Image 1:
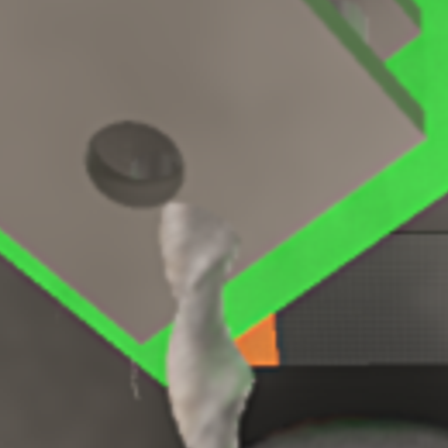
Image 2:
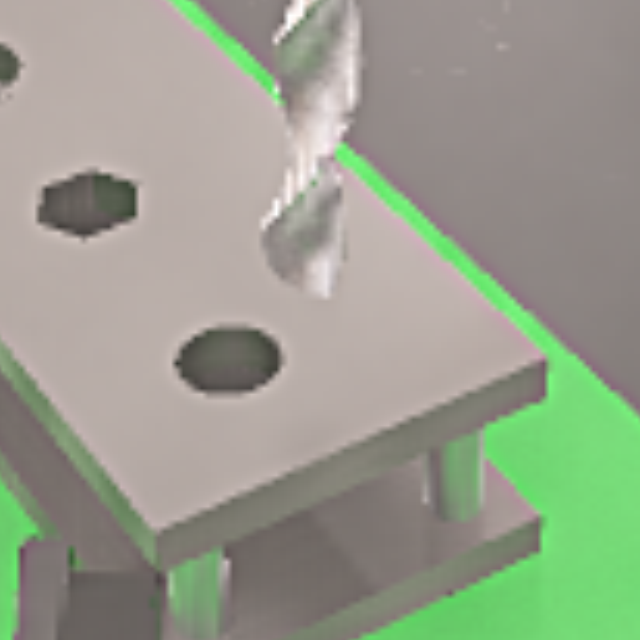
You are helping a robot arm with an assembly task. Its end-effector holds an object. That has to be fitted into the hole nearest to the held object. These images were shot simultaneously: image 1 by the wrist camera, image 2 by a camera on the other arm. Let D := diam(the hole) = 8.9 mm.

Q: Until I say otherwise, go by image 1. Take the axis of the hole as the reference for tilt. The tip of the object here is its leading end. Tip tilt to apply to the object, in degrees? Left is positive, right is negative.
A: -7°
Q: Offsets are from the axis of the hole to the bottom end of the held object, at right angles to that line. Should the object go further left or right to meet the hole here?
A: left
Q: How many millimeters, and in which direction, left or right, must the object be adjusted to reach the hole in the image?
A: 6 mm, left
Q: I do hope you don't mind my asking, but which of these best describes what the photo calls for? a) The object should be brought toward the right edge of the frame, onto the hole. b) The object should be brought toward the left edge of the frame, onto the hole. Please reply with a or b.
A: b
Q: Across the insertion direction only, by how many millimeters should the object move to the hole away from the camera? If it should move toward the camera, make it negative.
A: +2 mm
